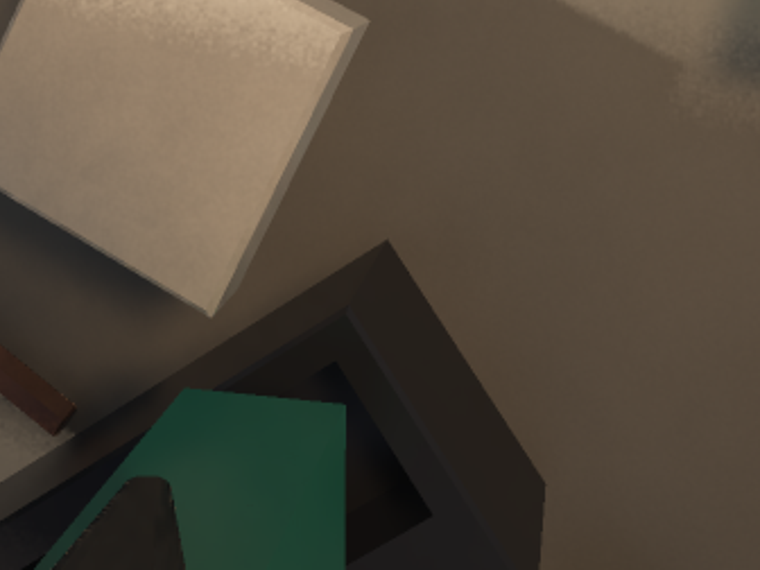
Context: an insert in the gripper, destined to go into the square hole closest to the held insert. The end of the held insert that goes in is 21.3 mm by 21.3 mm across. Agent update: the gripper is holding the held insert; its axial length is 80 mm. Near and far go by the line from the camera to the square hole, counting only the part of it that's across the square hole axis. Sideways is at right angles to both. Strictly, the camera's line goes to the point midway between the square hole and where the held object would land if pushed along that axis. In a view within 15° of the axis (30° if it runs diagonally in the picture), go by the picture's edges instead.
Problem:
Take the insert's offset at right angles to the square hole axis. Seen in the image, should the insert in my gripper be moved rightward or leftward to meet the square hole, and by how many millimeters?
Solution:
Rightward, 5.7 mm
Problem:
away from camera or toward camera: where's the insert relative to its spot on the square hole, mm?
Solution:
toward camera, 2.7 mm
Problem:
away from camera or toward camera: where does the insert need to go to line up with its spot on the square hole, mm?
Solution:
away from camera, 2.7 mm
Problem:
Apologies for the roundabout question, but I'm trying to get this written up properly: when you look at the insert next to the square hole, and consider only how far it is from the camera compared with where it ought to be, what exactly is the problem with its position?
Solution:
It's too close to the camera
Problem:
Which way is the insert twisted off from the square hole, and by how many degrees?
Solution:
Clockwise, 35°
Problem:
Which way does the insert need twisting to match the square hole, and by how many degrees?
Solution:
Counterclockwise, 35°
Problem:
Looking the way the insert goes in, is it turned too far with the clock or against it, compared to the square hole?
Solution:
With it
